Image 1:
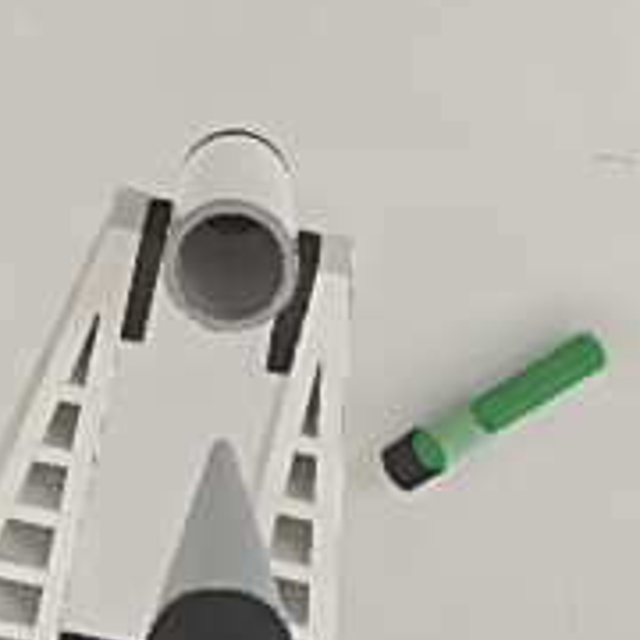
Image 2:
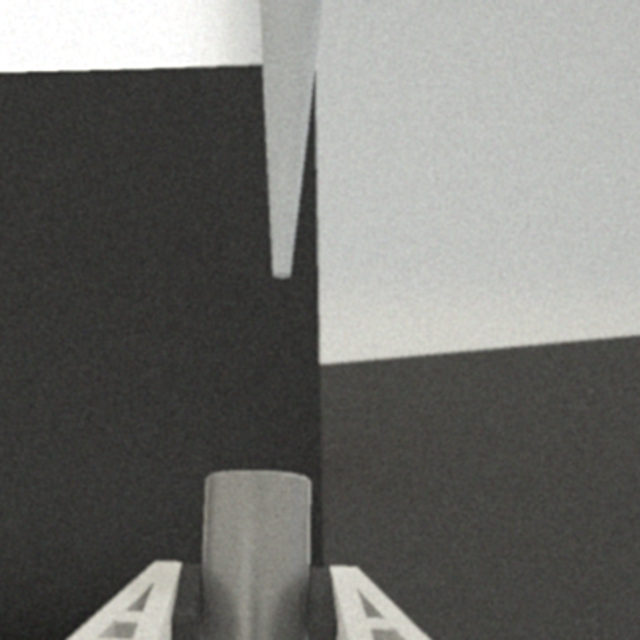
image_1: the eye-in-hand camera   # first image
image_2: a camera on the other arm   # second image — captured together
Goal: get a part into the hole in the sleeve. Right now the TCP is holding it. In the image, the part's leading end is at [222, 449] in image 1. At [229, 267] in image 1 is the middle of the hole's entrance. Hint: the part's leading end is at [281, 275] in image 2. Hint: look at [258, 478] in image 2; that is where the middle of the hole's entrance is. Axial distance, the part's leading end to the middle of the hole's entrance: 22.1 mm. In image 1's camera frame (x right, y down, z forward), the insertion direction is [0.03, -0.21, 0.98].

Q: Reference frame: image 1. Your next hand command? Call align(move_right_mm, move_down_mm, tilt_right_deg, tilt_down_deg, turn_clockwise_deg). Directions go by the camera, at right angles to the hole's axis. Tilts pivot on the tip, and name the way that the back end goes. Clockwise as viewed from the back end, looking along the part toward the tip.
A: align(0.4, -11.4, -1, -1, 0)
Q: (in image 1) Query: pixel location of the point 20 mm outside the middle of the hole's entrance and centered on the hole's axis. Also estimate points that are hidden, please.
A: [227, 311]
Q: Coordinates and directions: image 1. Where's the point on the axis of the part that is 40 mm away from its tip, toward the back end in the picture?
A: [220, 618]
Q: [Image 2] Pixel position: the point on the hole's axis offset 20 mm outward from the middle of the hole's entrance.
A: [262, 321]
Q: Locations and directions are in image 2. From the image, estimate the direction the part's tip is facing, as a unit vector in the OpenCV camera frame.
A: [-0.04, 0.97, -0.23]
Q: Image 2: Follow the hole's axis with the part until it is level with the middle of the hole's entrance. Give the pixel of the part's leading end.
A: [277, 463]
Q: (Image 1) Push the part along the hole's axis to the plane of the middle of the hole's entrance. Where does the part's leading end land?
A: [225, 387]
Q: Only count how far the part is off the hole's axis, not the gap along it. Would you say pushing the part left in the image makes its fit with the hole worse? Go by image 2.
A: No
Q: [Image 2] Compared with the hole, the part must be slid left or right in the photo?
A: Left
